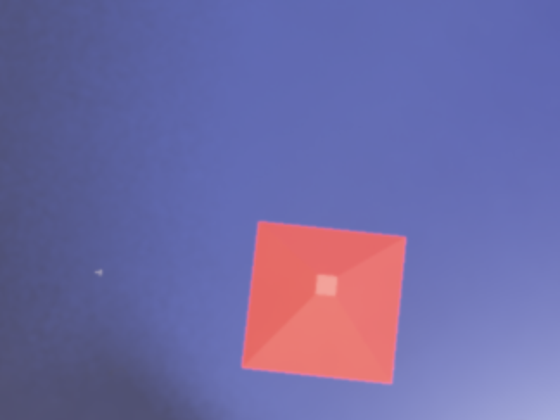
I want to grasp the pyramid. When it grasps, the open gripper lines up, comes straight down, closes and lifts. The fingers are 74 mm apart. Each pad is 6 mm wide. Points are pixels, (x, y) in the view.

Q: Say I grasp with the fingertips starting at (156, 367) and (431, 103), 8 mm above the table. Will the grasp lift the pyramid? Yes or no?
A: No
